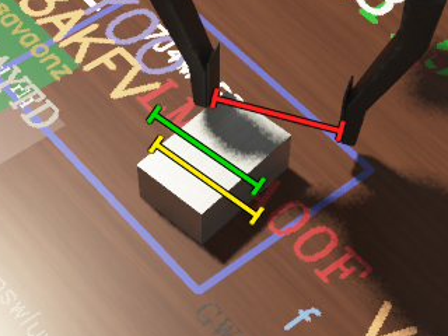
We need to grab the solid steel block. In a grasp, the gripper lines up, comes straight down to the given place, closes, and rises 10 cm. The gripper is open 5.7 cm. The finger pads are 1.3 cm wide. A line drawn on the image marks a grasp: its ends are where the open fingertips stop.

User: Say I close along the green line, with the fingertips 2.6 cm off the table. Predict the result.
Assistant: The fingers miss it, and close on air.
